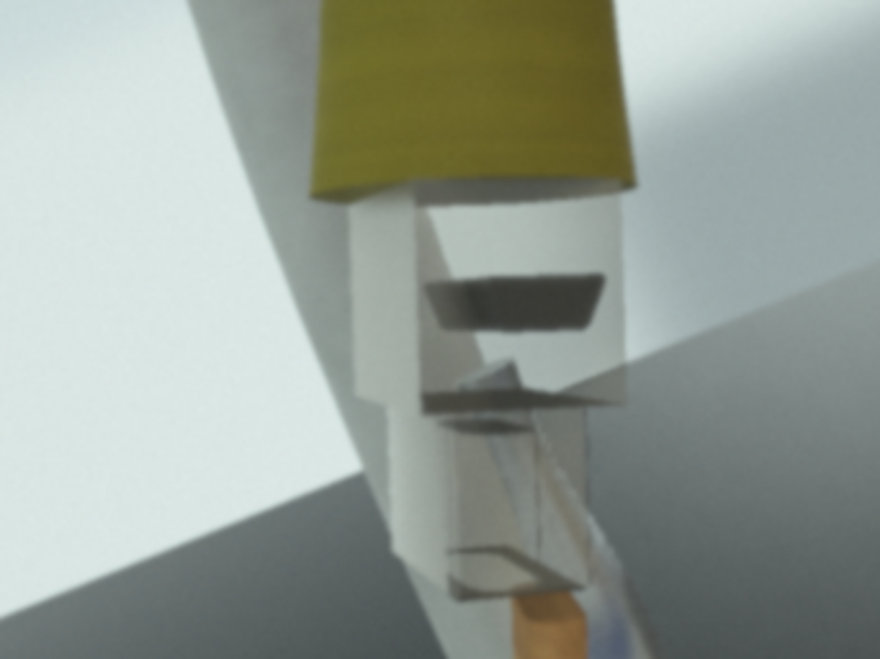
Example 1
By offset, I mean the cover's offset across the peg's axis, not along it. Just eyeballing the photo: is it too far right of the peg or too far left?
It's too far left.

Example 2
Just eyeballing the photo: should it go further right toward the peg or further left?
It should go further right.

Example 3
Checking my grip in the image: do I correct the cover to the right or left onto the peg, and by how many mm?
Right, 3.9 mm
